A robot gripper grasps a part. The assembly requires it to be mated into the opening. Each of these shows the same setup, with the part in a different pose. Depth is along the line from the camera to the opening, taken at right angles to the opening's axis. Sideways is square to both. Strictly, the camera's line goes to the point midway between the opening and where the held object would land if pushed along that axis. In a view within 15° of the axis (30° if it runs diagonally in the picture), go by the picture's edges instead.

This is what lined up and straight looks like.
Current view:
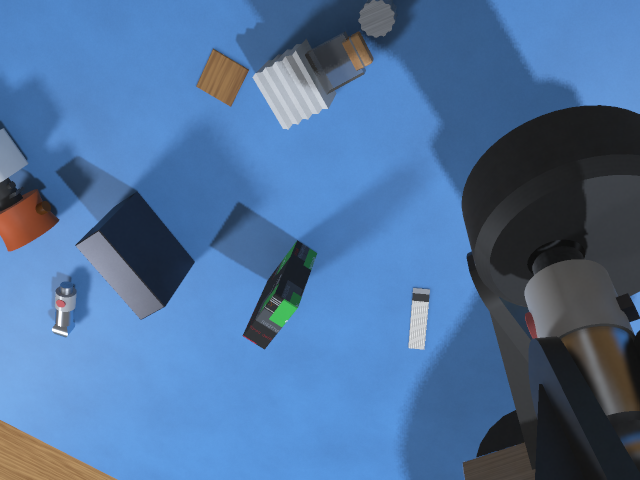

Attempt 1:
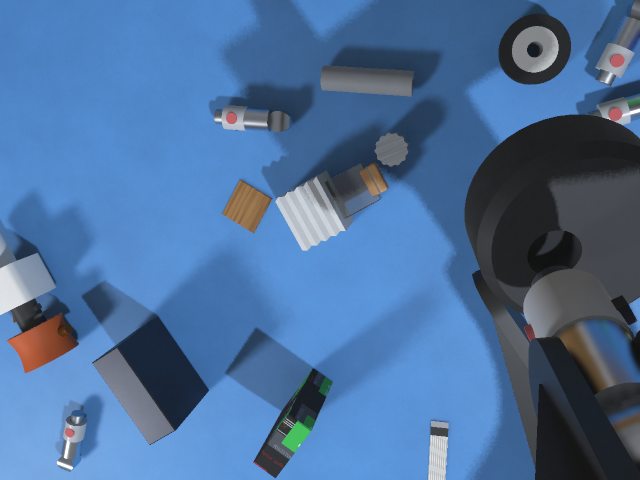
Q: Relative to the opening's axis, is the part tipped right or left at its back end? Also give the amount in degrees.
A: 0 deg
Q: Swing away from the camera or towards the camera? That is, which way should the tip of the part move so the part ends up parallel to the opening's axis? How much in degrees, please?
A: 0 deg
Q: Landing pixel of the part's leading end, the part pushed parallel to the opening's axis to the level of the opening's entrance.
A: [545, 267]
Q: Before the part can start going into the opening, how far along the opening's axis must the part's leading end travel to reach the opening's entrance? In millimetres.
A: 5.9 mm

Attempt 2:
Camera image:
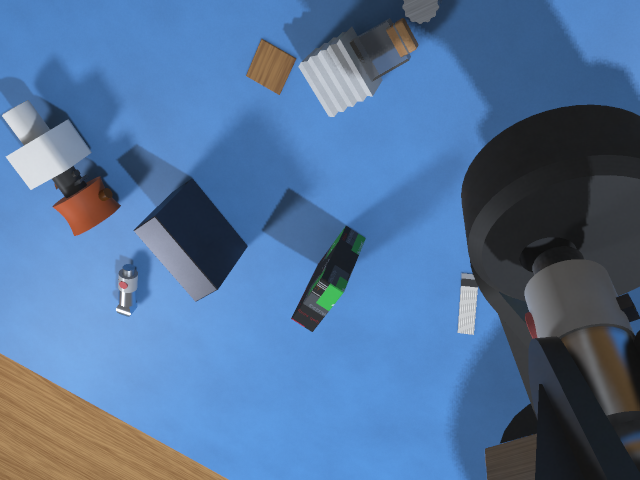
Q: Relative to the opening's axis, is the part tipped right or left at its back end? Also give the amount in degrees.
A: right, 4 deg
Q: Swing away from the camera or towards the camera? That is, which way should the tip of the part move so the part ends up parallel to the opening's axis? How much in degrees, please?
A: 0 deg
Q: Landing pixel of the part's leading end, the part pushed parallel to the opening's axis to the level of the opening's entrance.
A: [554, 250]
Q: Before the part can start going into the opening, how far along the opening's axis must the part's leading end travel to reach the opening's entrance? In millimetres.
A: 3.0 mm

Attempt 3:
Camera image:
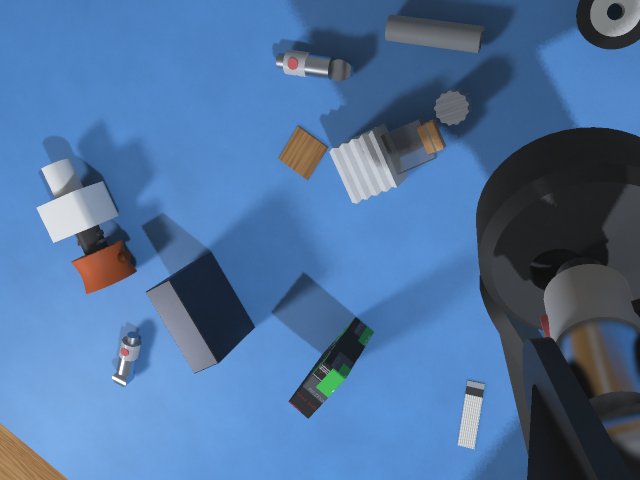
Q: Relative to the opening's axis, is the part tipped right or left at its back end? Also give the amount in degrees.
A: 0 deg
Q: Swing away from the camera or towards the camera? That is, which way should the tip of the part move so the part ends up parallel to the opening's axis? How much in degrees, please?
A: 0 deg
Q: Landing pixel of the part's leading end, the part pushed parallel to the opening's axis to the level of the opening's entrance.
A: [579, 269]
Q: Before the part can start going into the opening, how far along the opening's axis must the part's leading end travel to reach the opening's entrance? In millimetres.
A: 1.9 mm

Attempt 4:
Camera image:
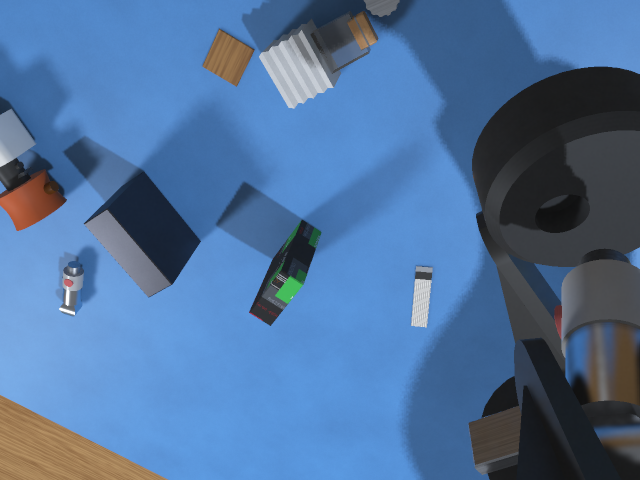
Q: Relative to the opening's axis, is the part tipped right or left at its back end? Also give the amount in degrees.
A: left, 13 deg
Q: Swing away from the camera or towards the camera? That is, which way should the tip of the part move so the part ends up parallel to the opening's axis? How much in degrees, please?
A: towards, 11 deg
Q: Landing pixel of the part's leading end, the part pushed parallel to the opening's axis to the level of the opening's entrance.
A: [583, 218]
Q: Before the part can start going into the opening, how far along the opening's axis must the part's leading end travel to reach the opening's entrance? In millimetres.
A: 12.0 mm

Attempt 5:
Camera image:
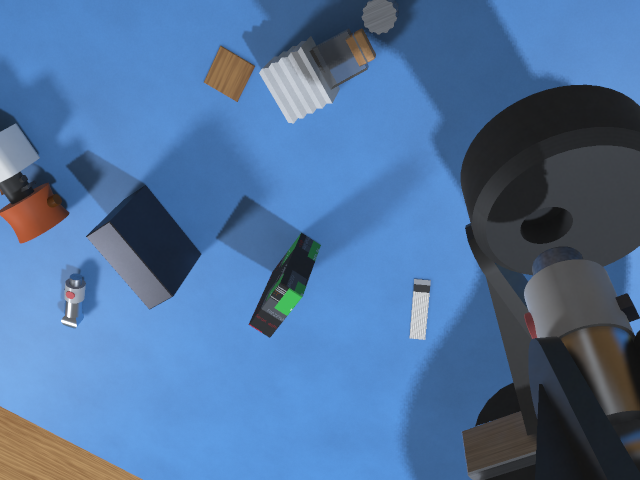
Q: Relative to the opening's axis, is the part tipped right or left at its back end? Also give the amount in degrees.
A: 0 deg
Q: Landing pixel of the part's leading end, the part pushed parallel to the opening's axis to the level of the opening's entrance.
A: [537, 211]
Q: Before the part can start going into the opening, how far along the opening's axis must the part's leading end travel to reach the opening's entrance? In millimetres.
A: 13.4 mm

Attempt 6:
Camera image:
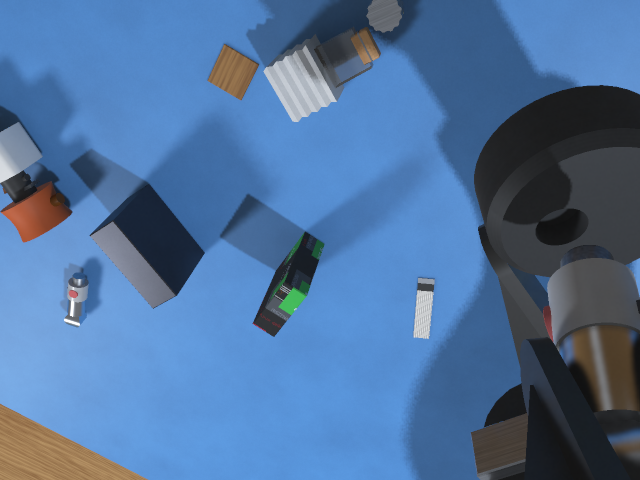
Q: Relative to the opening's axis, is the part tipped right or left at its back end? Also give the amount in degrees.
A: left, 9 deg
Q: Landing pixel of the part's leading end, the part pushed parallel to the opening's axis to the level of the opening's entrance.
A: [566, 212]
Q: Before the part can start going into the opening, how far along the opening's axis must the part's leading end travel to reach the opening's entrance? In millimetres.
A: 12.7 mm

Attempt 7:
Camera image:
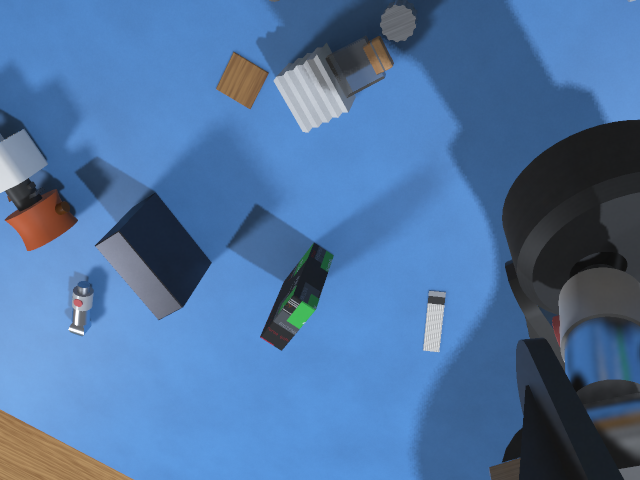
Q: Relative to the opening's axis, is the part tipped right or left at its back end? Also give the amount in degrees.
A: left, 7 deg
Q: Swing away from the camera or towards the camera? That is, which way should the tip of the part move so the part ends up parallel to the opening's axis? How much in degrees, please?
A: towards, 20 deg
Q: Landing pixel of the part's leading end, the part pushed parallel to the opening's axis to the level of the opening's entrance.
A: [596, 276]
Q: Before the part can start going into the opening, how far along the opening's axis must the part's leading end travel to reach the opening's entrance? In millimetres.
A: 1.7 mm
